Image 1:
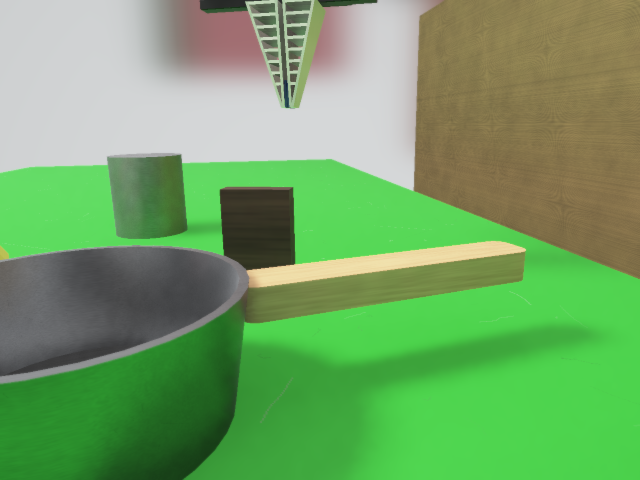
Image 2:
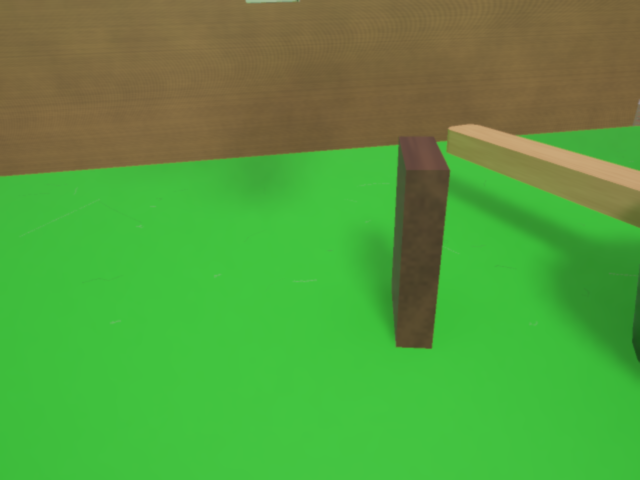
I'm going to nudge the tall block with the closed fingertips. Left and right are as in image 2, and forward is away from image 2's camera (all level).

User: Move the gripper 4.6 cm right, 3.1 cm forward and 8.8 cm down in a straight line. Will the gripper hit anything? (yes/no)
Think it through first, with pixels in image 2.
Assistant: Path of the gripper's tip: (273, 2) to (390, 212)
Height above the table: 11.3 cm to 2.4 cm
Nothing is in the way.
Answer: no
